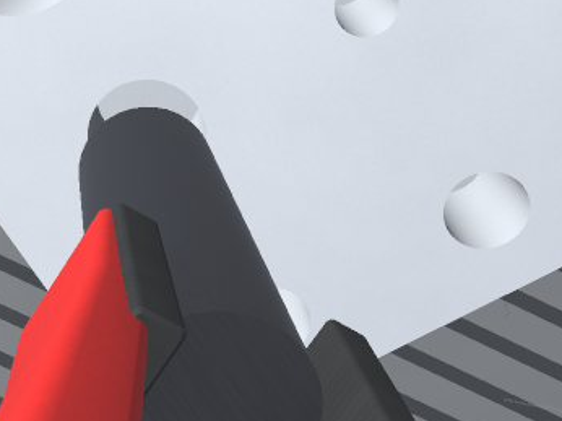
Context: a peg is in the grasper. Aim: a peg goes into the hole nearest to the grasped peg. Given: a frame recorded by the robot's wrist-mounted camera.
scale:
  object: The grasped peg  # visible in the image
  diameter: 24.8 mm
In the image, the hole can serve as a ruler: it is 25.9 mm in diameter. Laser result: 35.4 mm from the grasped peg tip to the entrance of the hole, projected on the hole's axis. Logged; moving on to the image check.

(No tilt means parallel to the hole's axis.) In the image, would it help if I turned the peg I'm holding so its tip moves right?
Yes
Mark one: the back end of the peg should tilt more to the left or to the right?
left
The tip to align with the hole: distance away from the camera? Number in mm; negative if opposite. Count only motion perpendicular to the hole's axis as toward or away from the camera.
5.2
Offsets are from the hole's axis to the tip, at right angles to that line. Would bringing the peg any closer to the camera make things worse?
Yes
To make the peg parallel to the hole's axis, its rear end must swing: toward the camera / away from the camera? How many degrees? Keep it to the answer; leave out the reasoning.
away, 0.7°
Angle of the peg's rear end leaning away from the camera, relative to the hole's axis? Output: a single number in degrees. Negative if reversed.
-0.7
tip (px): (145,171)
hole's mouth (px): (146,136)
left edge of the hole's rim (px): (87,134)
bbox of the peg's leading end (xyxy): [78, 107, 212, 233]
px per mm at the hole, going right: 4.6
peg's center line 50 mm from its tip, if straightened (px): (141,299)
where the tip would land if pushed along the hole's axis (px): (147,114)
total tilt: 6.1°
